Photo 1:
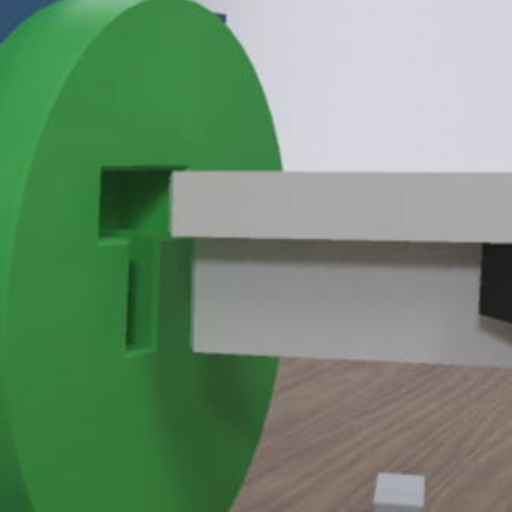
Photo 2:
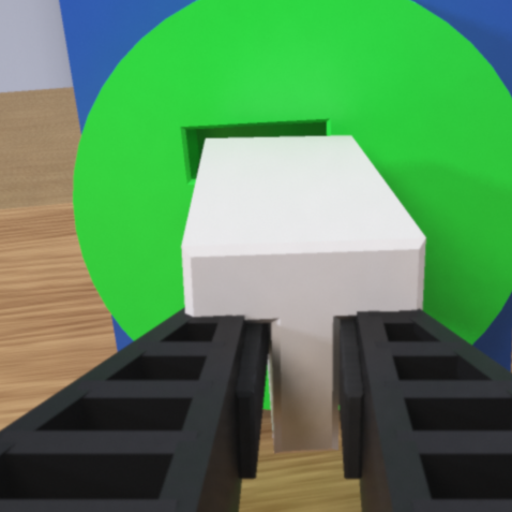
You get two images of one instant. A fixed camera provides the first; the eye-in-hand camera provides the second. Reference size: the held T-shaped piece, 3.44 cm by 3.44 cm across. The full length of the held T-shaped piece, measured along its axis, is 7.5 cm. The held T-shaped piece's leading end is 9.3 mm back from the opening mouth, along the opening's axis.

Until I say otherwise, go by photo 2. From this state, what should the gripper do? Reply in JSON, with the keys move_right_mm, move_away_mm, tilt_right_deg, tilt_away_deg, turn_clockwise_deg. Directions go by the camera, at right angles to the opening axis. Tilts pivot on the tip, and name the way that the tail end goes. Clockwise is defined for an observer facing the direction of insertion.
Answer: {"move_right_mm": -5.1, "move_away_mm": 1.1, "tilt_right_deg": -5, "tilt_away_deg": 4, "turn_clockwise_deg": -3}
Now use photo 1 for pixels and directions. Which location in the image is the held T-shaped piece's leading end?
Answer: (198, 262)
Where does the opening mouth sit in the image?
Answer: (144, 260)
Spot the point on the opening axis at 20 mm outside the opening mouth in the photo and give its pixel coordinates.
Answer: (236, 267)
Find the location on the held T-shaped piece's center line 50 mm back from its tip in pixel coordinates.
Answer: (451, 269)
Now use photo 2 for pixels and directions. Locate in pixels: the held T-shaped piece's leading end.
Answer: (279, 205)
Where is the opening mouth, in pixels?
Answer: (261, 193)
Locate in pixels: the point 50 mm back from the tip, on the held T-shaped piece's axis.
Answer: (294, 287)
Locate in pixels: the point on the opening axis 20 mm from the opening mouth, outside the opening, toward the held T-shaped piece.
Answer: (255, 222)
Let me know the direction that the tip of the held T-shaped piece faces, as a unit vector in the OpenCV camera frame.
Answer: [-0.09, -0.29, 0.95]
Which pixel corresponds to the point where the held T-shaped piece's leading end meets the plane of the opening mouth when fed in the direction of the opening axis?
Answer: (281, 193)
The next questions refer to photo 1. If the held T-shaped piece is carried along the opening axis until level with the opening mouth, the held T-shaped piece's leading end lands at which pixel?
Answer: (157, 259)
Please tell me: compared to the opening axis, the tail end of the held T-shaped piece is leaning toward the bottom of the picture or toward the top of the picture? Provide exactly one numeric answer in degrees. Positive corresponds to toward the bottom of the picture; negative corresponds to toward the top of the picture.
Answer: -3
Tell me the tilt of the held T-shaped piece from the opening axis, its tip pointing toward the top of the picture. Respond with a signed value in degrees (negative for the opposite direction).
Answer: -3
